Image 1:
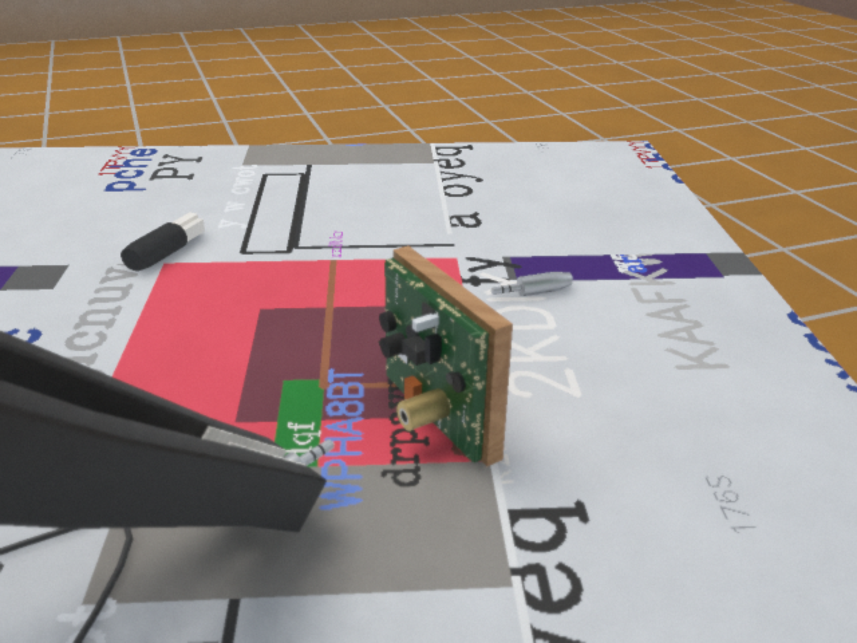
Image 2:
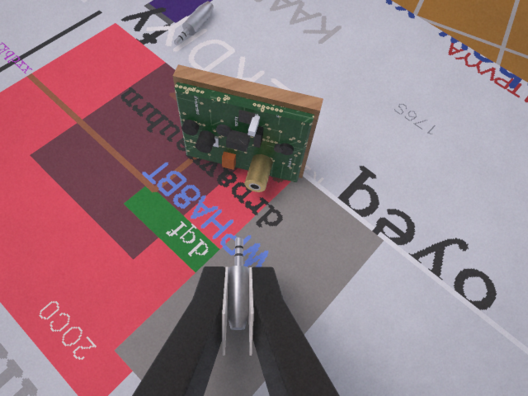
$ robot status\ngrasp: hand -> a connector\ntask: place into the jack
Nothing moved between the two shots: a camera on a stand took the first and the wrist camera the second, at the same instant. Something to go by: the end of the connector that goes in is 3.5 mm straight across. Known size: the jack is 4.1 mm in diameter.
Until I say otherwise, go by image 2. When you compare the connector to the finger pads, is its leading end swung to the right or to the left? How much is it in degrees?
0°

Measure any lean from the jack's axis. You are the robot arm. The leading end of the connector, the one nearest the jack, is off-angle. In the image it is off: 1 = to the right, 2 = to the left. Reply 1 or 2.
2

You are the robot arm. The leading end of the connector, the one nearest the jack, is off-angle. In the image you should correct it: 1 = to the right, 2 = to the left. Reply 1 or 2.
1
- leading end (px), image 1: [331, 443]
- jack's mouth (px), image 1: [404, 416]
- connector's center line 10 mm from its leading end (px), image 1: [307, 458]
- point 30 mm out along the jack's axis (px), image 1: [321, 446]
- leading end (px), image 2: [239, 237]
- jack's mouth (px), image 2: [254, 186]
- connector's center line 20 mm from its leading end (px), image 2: [238, 282]
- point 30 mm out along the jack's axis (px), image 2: [237, 244]
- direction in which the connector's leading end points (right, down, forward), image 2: [-0.01, -0.90, 0.44]
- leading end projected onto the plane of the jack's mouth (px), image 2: [254, 186]
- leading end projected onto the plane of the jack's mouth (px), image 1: [404, 416]

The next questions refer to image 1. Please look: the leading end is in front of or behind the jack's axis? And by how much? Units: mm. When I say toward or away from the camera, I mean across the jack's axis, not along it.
0.0 mm
